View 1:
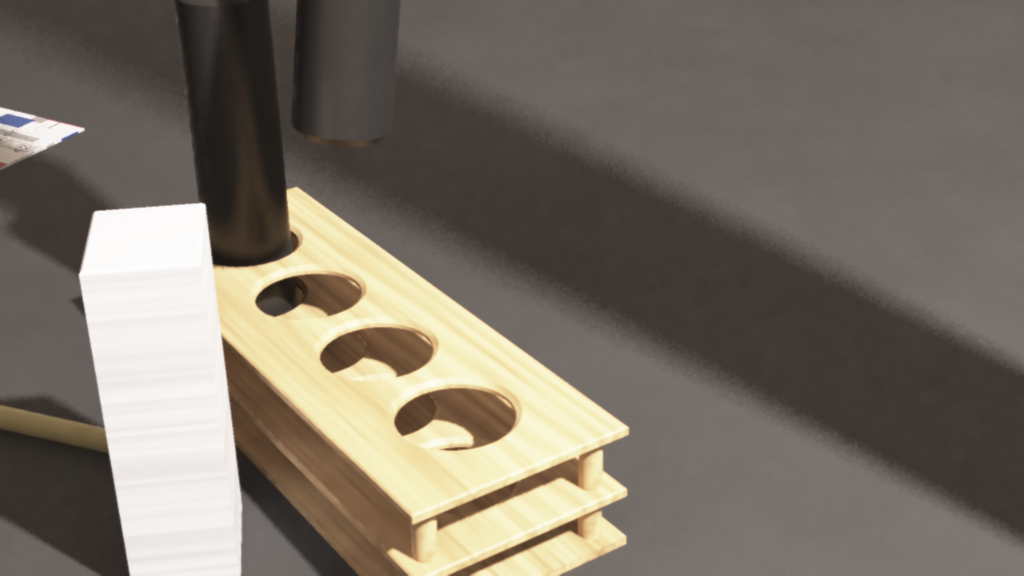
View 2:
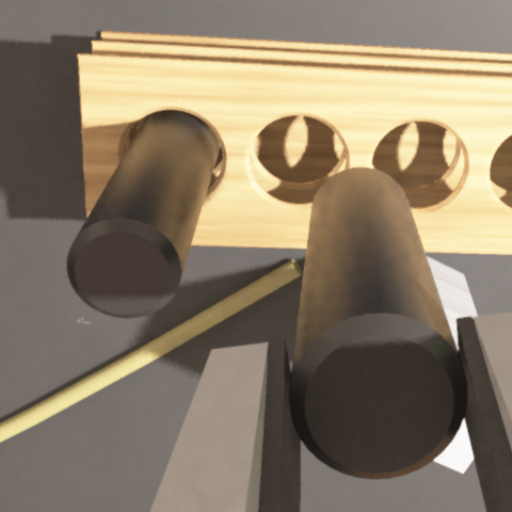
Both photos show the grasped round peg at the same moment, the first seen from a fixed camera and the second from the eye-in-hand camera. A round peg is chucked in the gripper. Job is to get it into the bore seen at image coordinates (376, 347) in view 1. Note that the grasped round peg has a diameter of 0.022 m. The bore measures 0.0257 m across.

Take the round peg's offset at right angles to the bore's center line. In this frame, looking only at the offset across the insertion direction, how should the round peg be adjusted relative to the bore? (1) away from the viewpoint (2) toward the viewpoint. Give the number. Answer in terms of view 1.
2
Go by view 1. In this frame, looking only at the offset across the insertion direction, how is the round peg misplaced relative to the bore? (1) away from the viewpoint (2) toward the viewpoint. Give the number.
1
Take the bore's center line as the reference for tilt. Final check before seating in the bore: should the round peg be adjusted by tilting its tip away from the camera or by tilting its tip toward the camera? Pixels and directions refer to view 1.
It should be adjusted by tilting its tip 5.8° away from the camera.
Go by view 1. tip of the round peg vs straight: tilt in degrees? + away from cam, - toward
-5.8°
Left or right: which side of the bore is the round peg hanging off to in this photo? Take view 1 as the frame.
left
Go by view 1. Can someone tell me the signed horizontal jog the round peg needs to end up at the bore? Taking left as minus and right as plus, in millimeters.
+4 mm
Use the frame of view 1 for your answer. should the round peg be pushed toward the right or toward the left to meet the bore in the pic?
toward the right
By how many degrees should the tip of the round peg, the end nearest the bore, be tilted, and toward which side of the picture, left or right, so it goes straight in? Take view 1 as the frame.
7.2° to the right
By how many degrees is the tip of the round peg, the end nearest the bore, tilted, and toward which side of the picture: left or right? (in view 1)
7.2° to the left
